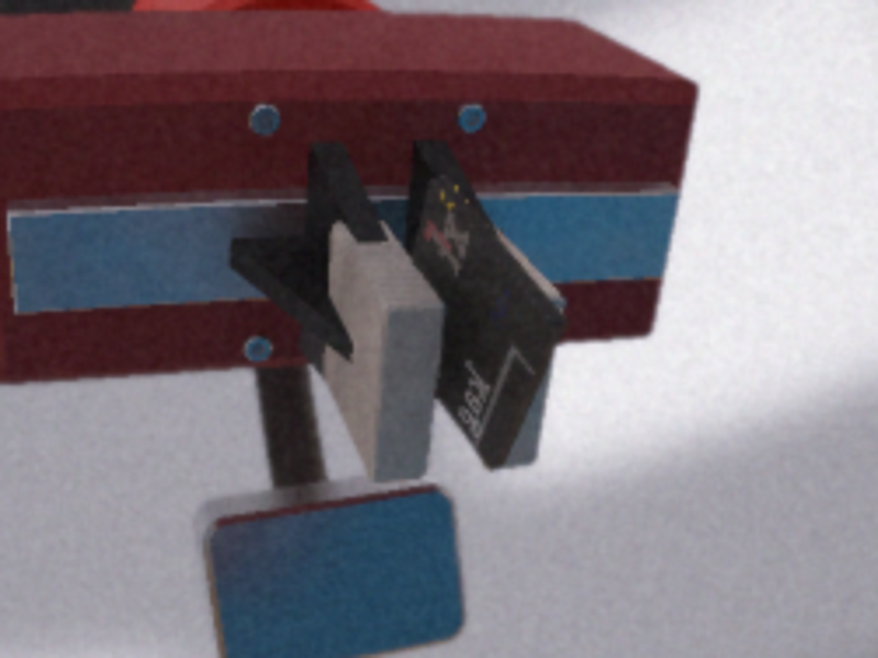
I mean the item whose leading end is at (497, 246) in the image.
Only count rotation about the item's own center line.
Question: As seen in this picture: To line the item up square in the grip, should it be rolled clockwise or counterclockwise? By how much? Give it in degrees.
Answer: Clockwise, 20 deg

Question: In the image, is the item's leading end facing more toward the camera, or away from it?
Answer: Toward

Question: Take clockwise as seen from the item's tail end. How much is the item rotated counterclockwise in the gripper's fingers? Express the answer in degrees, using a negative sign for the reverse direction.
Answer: -20
